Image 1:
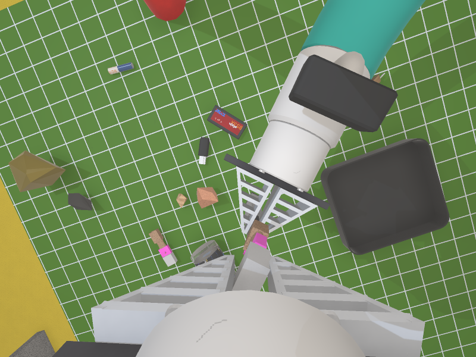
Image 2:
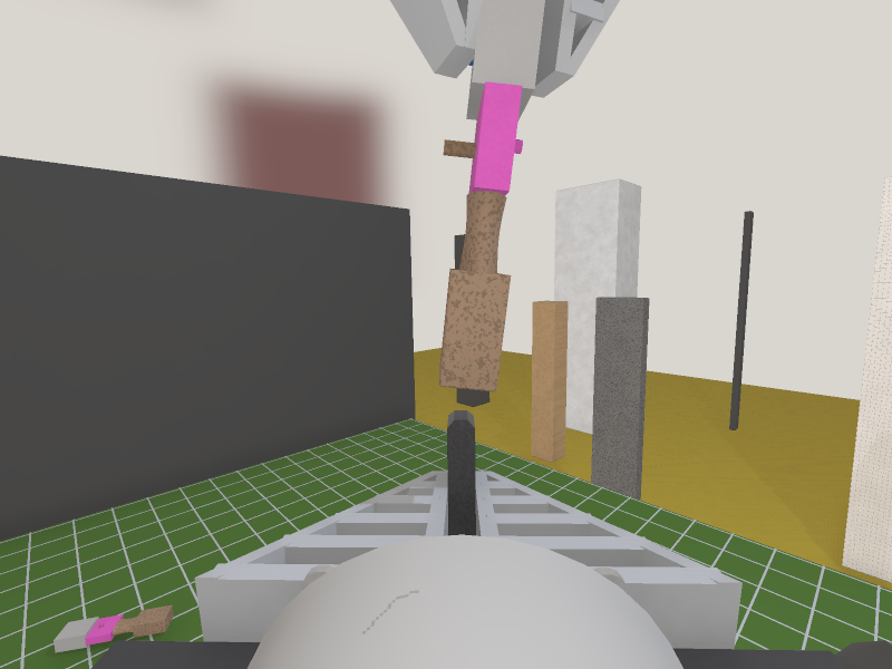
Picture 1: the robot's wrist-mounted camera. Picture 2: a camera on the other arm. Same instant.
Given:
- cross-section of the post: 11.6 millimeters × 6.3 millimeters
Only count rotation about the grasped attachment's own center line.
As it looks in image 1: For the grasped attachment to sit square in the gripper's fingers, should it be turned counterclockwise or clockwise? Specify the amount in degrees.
24° counterclockwise

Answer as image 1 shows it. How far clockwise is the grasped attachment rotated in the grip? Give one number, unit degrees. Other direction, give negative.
24

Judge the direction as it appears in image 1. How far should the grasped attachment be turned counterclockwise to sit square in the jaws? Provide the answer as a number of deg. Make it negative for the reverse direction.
24
